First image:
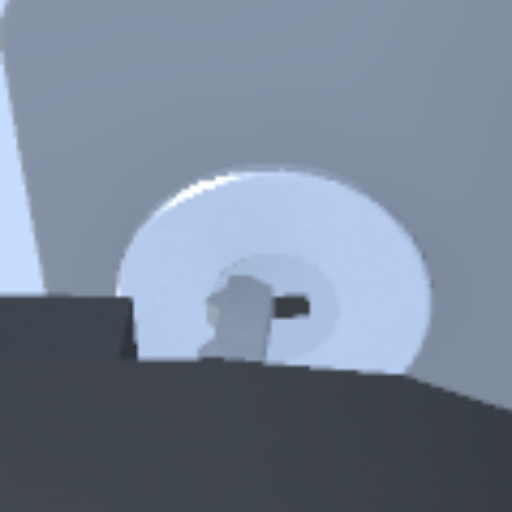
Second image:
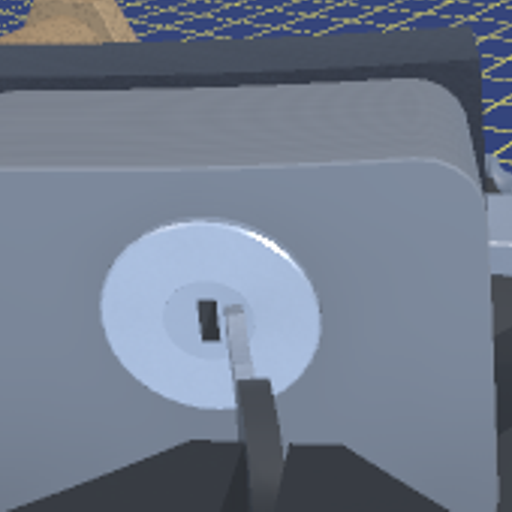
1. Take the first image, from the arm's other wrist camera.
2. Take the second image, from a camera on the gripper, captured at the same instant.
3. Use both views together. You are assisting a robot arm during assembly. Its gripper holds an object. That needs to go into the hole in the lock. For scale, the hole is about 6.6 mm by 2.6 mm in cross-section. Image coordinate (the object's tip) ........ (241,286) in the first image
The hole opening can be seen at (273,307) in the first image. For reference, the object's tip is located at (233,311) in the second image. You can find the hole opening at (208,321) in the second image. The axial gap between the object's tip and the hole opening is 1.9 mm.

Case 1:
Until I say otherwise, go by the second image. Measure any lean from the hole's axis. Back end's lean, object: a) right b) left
a
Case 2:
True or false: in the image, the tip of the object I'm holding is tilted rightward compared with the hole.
False
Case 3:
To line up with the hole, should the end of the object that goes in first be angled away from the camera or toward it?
toward
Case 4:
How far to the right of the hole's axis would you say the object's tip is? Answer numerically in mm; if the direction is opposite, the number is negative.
2.8
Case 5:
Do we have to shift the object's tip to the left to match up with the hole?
Yes
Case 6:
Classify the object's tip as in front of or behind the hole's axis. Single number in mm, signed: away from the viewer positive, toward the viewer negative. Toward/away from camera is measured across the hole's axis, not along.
-3.5
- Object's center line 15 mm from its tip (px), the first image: (227,347)
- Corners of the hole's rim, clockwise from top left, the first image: (236,299), (307,293), (310,315), (240,321)
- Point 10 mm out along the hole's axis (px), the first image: (270,363)
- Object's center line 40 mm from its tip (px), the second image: (260,482)
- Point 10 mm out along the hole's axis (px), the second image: (199,358)
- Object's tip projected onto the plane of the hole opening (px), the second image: (235,304)
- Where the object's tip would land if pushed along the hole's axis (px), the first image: (242,276)
